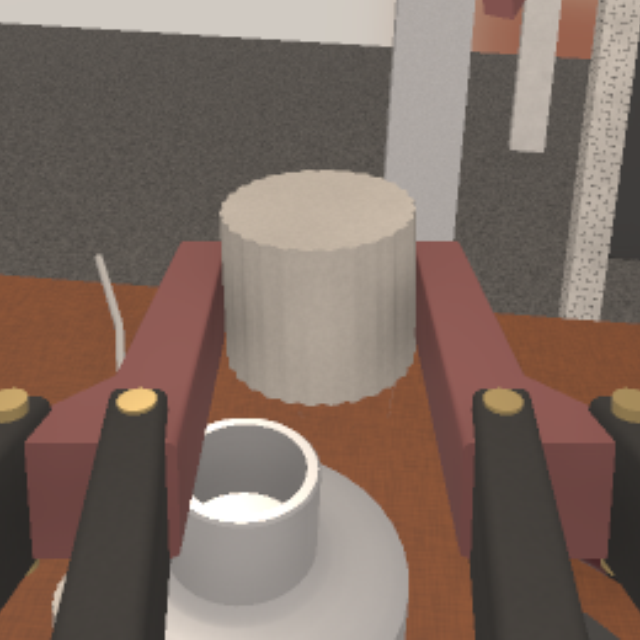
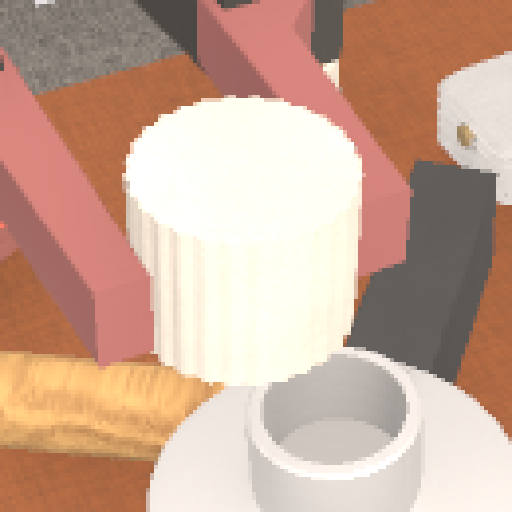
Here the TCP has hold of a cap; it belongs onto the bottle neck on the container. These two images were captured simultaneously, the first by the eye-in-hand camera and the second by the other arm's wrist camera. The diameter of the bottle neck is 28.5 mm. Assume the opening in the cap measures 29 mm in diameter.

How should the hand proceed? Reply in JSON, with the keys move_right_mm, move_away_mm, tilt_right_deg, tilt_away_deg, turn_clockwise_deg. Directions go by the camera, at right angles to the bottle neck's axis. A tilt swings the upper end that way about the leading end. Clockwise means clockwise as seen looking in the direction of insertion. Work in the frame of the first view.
{"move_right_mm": -12.9, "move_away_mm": 2.8, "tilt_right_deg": 4, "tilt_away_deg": 0, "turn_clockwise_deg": 0}
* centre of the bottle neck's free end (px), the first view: (244, 466)
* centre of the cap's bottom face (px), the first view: (321, 346)
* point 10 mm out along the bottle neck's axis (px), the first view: (245, 419)
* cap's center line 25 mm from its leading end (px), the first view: (318, 213)
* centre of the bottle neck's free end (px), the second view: (334, 407)
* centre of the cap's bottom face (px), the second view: (243, 306)
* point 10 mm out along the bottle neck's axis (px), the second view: (332, 365)
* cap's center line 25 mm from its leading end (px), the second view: (244, 175)
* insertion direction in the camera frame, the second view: [-0.03, 0.73, 0.68]
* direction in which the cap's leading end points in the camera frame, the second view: [-0.09, 0.75, 0.65]
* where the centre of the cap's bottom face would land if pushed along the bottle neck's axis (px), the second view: (254, 427)
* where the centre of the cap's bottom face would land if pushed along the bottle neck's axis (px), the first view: (314, 479)
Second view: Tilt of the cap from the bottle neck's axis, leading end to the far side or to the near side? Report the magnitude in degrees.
near side, 1 degree
